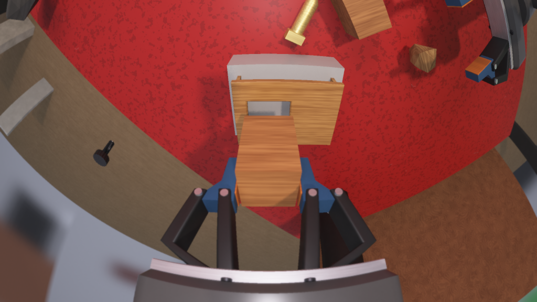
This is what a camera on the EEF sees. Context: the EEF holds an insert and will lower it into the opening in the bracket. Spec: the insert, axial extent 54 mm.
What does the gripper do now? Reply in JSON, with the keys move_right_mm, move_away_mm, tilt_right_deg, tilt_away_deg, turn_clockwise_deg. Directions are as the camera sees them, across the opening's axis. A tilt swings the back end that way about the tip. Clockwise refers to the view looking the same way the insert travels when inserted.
{"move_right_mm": 0.0, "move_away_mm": 0.1, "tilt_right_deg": 0, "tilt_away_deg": 0, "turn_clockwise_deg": 0}
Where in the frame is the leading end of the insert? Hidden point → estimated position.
[268, 134]
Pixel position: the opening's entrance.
[268, 120]
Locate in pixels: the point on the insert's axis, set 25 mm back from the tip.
[268, 157]
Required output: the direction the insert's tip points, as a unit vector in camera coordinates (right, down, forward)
[0.00, -0.69, 0.72]
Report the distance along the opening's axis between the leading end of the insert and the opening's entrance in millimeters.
20 mm
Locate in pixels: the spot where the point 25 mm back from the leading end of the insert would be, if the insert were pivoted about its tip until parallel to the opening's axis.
[268, 157]
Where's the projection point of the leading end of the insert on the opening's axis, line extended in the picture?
[268, 134]
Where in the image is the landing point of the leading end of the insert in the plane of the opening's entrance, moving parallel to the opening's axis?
[268, 119]
